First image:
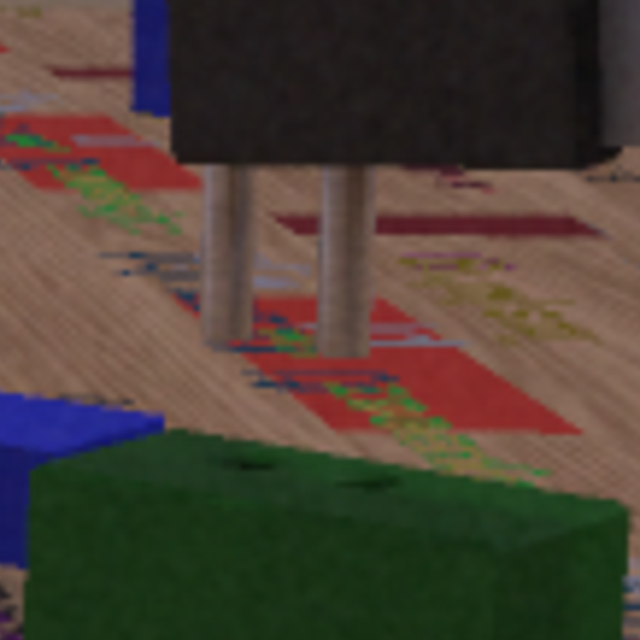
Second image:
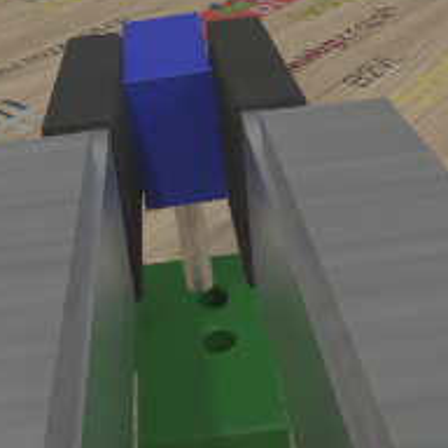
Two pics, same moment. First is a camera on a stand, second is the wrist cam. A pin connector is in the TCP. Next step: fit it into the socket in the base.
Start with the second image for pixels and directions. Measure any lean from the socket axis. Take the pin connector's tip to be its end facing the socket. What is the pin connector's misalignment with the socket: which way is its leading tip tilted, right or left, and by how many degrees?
Right, 2 degrees

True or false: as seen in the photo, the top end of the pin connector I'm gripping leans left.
True

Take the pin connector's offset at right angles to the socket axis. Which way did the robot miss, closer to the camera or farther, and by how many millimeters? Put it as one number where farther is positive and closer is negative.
+1.5 mm
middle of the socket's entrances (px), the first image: x=304, y=470
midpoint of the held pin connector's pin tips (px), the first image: x=282, y=344
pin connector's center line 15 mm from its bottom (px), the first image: x=288, y=181
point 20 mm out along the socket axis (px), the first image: x=316, y=254
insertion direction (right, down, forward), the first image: [-0.01, 0.98, 0.20]
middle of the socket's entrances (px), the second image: x=215, y=316
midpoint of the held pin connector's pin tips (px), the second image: x=197, y=262
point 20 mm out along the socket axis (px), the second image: x=207, y=229
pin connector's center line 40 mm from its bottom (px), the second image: x=166, y=62
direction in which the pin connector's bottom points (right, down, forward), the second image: [0.13, 0.87, 0.48]
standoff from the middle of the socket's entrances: 11.8 mm
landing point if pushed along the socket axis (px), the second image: x=202, y=312
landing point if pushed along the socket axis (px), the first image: x=276, y=471
